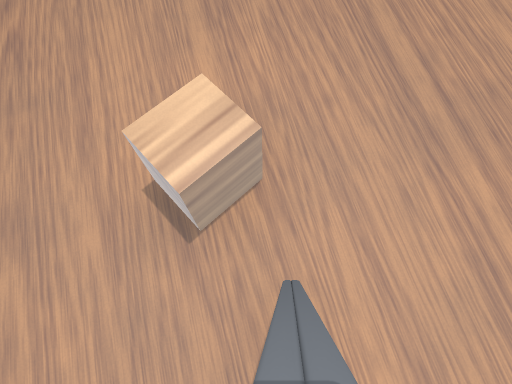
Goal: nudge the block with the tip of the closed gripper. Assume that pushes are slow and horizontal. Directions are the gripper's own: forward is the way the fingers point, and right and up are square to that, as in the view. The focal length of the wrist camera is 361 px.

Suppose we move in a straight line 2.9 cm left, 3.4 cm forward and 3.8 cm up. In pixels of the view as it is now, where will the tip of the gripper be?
(221, 170)

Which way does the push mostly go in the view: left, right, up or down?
up

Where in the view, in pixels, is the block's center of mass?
(201, 157)

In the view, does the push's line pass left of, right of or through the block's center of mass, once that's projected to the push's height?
Right of it

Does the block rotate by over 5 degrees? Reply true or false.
true
